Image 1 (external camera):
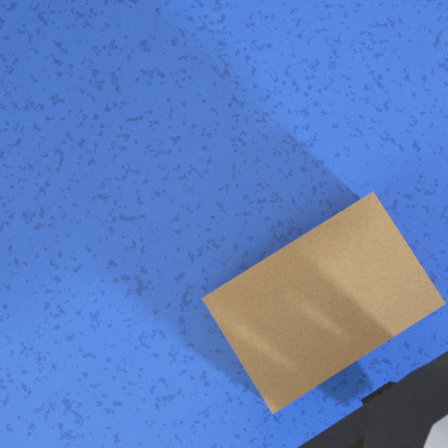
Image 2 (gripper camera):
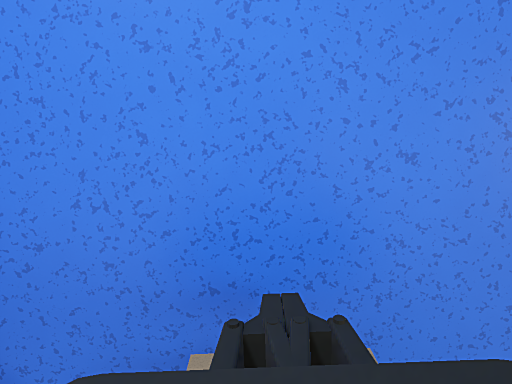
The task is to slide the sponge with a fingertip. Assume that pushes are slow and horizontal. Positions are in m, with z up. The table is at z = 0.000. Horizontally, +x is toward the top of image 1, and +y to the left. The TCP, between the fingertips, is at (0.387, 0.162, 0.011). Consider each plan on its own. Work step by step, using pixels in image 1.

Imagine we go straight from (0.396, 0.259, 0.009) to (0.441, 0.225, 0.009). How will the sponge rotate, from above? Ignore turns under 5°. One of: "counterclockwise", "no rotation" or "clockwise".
Center of mass: (319, 300)
Path: (177, 387) to (249, 291)
Looking along the push, its line passes 0.028 m left of the center of mass.
Pushing on the left turns it clockwise.
Answer: clockwise

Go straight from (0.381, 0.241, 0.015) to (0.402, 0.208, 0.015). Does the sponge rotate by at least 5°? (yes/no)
Center of mass: (319, 300)
Path: (214, 422) to (287, 375)
Looking along the push, its line passes 0.021 m right of the center of mass.
Pushing on the right turns it counterclockwise.
Answer: yes

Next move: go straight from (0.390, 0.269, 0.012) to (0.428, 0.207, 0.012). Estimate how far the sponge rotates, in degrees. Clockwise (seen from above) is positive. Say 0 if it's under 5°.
Center of mass: (319, 300)
Path: (153, 402) to (288, 317)
Looking along the push, its line passes 0.001 m left of the center of mass.
That leaves almost no lever to turn it.
Answer: 0

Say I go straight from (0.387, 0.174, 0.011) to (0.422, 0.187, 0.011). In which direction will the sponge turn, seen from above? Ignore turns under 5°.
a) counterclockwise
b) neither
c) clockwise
Center of mass: (319, 300)
Path: (359, 407) to (329, 330)
The line of the push goes through the center of mass.
That leaves almost no lever to turn it.
Answer: b

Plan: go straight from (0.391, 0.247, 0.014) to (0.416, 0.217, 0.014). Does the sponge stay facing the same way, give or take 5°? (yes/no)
Center of mass: (319, 300)
Path: (202, 399) to (267, 344)
The line of the push goes through the center of mass.
That leaves almost no lever to turn it.
Answer: yes

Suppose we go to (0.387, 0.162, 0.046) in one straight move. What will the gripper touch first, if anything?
Path of the gripper's tip: (386, 408) to (408, 423)
Height above the table: 0.011 m to 0.046 m
Nothing is in the way.
Answer: Nothing
